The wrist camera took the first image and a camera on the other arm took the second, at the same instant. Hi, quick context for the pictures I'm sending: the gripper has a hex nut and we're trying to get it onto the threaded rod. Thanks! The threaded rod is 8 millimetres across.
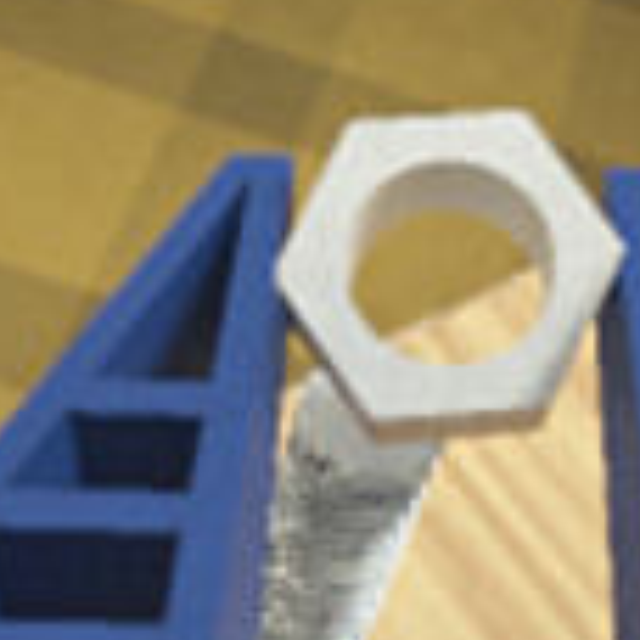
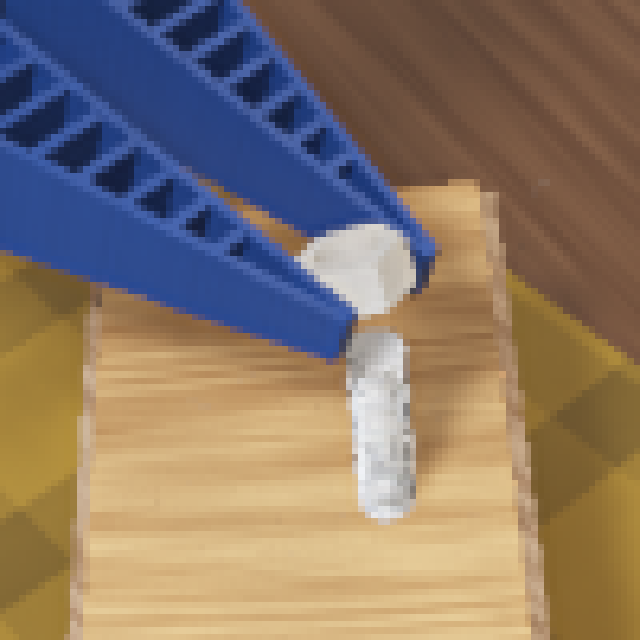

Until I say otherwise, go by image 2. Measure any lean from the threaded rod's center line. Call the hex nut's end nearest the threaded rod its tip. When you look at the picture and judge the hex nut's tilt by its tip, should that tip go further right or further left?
The tip should go further left.
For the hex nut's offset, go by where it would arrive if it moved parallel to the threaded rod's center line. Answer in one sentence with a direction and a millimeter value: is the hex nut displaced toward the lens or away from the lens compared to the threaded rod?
It is displaced 0.7 mm toward the lens.
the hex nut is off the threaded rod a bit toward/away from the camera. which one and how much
toward, 0.7 mm
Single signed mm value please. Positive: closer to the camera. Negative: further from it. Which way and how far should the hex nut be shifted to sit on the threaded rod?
-0.7
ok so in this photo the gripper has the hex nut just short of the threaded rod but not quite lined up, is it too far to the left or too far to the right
too far to the left
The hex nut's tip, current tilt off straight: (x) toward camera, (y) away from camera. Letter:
x
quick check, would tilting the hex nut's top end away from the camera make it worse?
yes
